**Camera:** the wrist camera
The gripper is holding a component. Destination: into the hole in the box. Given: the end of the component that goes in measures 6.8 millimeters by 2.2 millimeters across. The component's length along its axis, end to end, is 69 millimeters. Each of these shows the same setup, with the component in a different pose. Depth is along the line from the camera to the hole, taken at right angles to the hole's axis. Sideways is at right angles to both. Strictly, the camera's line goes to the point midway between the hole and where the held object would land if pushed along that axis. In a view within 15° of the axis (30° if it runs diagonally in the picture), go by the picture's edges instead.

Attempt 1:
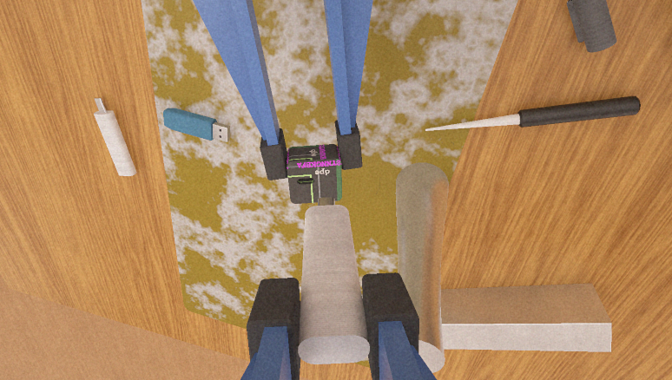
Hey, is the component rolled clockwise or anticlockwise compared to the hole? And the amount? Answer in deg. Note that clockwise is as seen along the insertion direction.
0°

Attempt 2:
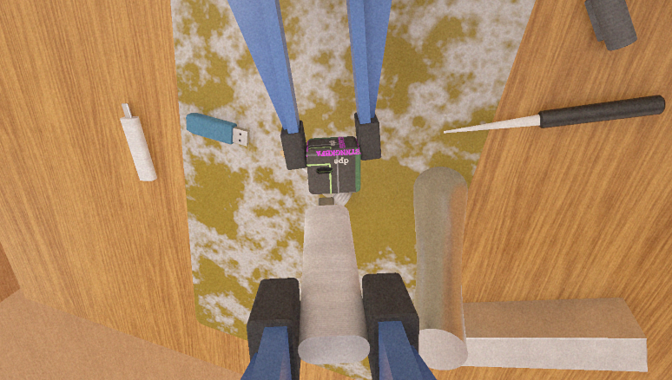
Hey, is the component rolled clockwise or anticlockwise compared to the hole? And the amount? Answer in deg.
0°

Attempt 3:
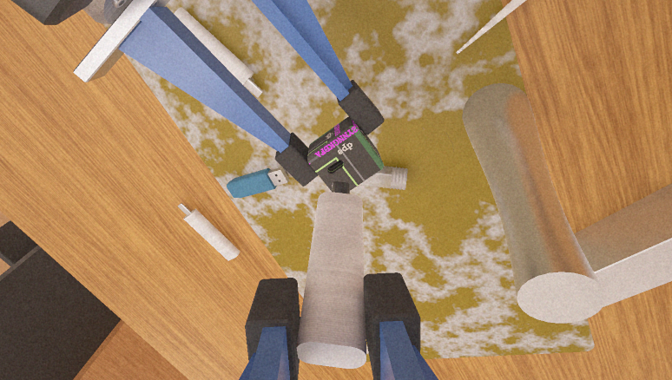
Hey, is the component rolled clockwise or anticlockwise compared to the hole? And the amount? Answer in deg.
clockwise, 42°

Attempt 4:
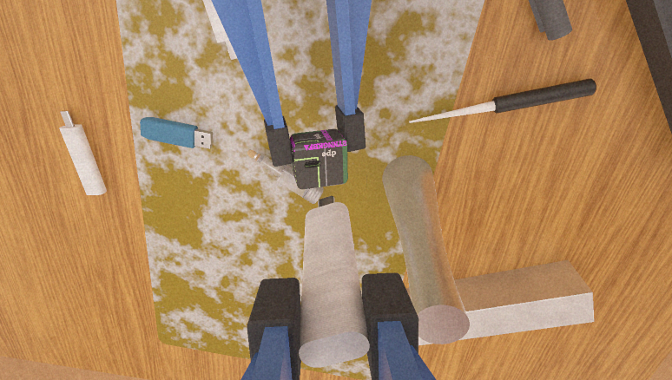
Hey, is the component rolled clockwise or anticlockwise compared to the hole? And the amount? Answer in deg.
anticlockwise, 16°

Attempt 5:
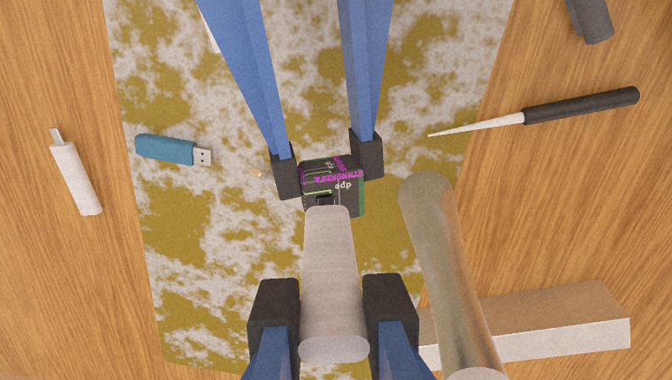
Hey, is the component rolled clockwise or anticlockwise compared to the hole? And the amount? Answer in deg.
clockwise, 1°

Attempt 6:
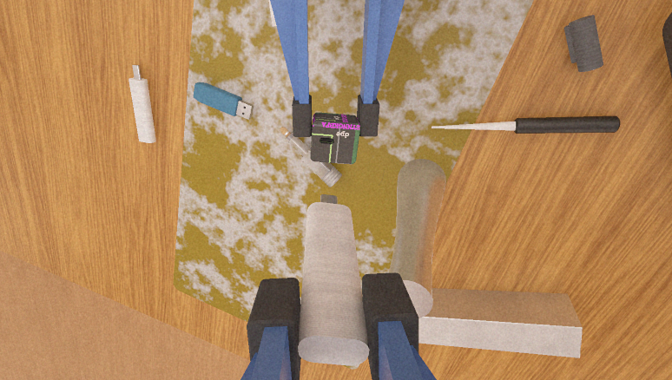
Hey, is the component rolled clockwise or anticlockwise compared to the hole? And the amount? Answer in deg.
clockwise, 3°
